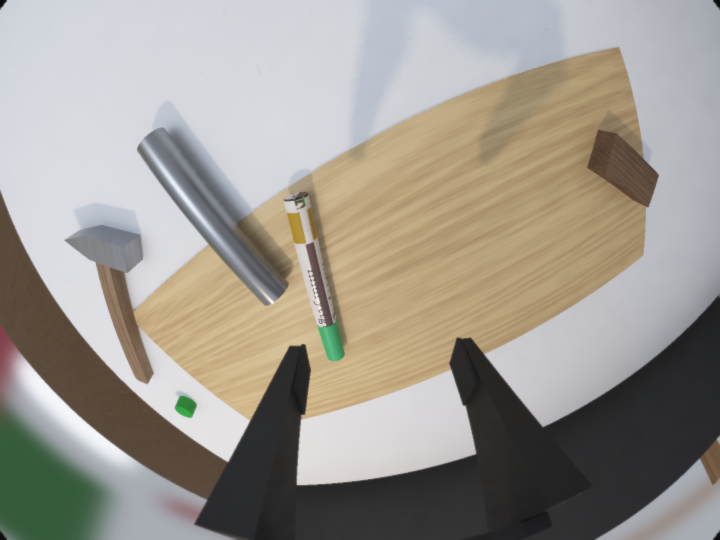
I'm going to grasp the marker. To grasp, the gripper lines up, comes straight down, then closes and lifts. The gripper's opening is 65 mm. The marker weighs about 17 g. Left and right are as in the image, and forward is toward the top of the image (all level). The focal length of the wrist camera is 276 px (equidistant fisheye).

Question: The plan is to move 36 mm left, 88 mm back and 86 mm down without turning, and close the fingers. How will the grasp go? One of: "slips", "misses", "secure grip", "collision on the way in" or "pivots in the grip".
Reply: secure grip

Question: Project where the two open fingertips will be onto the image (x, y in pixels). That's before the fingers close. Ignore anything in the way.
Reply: (291, 351) and (364, 351)

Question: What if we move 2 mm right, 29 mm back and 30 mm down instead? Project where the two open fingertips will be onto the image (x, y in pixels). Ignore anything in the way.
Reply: (324, 353) and (432, 348)

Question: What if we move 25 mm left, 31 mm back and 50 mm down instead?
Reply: (286, 332) and (384, 330)
